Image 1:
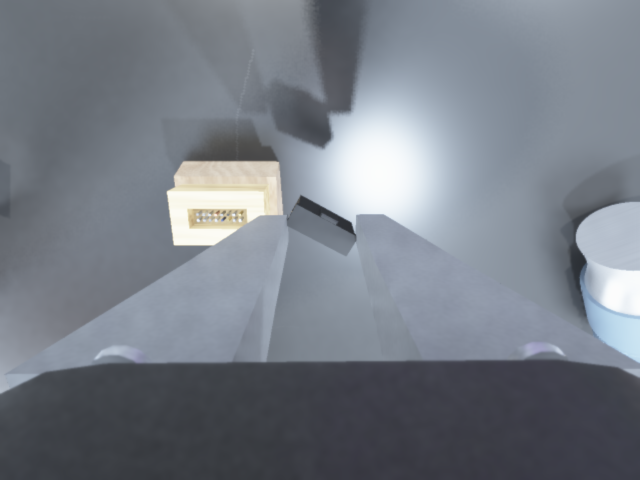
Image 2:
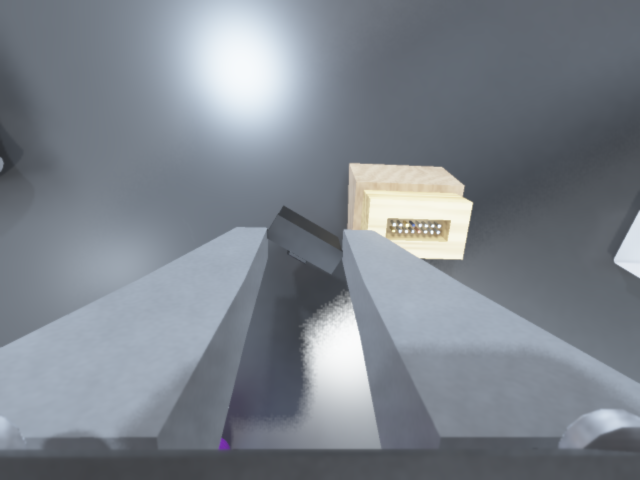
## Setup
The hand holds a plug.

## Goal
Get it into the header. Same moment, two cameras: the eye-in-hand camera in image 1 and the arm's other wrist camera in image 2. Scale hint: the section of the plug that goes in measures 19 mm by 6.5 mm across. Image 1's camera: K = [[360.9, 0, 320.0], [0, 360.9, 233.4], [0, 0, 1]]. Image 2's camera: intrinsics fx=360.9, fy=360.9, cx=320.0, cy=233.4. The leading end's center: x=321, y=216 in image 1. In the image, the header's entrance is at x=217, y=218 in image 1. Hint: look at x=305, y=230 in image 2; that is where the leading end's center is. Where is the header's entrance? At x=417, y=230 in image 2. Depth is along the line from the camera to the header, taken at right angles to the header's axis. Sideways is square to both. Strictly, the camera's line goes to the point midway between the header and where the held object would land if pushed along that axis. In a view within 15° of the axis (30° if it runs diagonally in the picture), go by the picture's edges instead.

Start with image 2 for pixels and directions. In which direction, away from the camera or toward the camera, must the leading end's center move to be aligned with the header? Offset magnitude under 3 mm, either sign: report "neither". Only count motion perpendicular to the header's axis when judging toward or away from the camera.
Away
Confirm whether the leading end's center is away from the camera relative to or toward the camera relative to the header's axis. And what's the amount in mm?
Toward, 16 mm
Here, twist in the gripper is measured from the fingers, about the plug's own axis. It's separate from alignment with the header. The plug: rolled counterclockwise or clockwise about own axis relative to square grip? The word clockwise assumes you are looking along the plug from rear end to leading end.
Clockwise
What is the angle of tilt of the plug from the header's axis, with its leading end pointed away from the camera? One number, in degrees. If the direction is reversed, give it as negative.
2
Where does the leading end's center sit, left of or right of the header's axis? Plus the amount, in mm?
Left, 30 mm
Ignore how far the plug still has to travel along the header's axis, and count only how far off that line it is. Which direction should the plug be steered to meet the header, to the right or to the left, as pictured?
It should be steered to the right.
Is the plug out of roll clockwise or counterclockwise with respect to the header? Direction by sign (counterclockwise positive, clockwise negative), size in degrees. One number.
-29
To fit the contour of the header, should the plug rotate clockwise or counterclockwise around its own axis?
Counterclockwise
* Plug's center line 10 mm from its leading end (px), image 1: x=321, y=226
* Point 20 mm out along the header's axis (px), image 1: x=198, y=238
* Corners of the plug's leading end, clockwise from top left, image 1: x=300, y=194, x=351, y=222, x=341, y=238, x=291, y=211
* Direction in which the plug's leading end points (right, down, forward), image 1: [-0.01, -0.34, 0.94]
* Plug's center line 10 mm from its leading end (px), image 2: x=305, y=240
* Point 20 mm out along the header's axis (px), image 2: x=441, y=254
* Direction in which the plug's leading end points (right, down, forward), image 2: [-0.03, -0.29, 0.96]
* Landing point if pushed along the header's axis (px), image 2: x=305, y=229
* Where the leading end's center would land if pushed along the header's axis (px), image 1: x=321, y=216
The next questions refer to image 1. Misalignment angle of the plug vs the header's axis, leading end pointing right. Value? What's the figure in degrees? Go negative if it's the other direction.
-1
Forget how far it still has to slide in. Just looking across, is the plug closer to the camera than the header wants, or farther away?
closer
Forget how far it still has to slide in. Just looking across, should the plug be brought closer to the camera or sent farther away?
farther away
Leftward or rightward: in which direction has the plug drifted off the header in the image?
Rightward
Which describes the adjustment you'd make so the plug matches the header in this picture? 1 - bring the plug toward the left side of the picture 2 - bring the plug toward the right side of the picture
1
